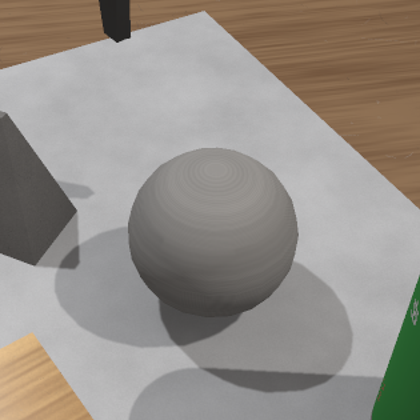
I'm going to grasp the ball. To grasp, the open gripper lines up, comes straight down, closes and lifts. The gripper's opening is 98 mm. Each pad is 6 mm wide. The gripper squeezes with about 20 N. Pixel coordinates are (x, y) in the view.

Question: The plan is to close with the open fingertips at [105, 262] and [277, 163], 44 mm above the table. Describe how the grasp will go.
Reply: It's held firmly, and lifts cleanly.
